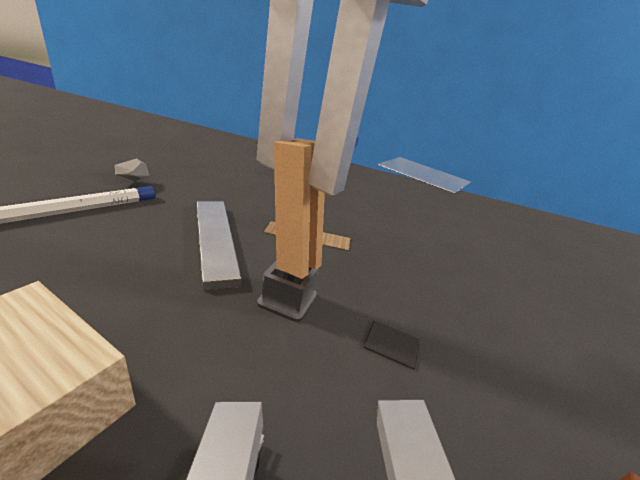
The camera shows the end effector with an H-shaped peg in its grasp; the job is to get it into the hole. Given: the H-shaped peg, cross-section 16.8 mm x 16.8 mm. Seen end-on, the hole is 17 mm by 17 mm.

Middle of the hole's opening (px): x=291, y=270
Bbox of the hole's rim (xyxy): [271, 258, 311, 284]
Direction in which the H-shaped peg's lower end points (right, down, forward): [-0.04, 0.90, 0.43]
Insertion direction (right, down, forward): [-0.16, 0.85, 0.51]
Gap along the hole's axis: 4.1 mm
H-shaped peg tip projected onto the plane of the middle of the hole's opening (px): x=298, y=272

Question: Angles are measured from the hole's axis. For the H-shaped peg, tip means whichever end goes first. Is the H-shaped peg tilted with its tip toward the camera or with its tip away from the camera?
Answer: It's tilted 5.7° with its tip toward the camera.

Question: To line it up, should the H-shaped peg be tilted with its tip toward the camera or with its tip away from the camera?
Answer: Tilt it 5.7° with its tip away from the camera.

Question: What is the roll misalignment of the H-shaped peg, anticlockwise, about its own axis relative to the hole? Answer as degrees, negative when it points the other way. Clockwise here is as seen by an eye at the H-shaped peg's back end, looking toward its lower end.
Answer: -14.8

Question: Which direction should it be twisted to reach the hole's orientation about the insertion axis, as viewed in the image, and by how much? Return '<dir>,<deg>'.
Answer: counterclockwise,14.8
